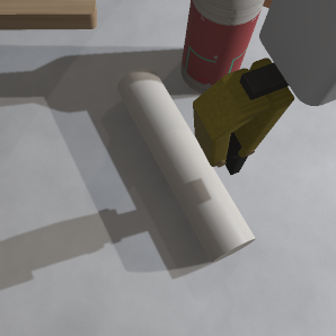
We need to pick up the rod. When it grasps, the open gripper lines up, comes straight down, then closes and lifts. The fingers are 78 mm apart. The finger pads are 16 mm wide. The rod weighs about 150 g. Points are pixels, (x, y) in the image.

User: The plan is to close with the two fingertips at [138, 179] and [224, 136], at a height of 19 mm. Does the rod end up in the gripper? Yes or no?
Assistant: Yes
